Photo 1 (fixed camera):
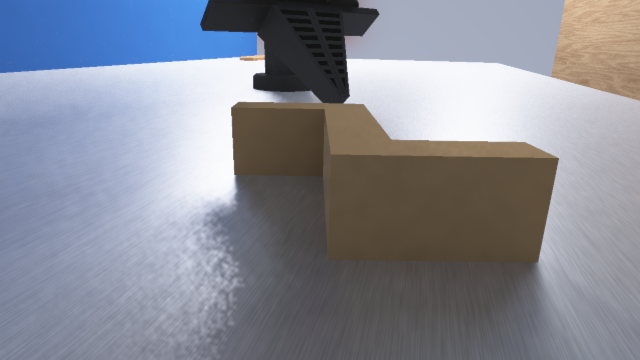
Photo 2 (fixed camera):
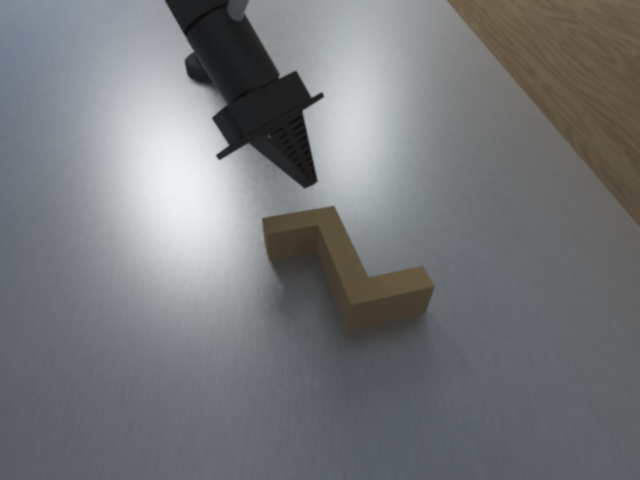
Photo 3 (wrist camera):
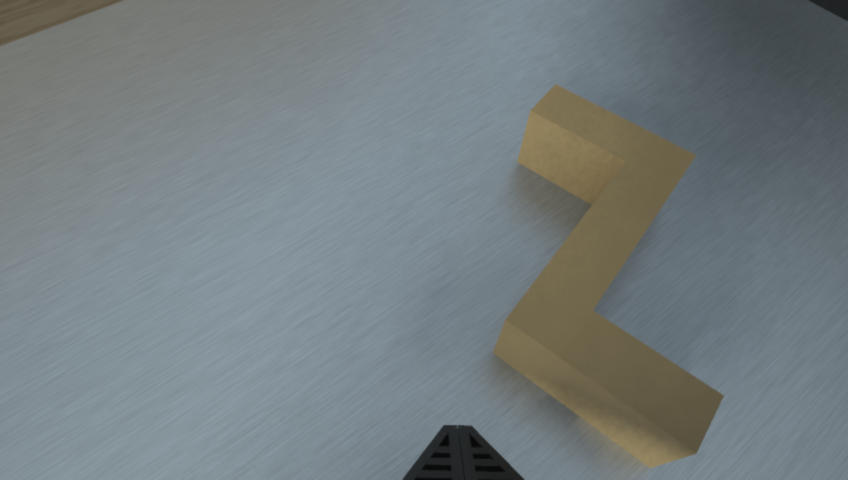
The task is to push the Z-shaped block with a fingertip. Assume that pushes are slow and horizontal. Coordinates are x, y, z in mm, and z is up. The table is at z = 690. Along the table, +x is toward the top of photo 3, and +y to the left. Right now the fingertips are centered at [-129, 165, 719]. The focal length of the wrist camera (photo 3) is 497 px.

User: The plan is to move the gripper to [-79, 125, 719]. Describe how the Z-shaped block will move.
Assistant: It slides along with almost no turn.

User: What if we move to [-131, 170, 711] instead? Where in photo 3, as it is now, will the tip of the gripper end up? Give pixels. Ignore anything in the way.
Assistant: [439, 454]

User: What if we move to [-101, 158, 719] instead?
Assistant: [474, 354]
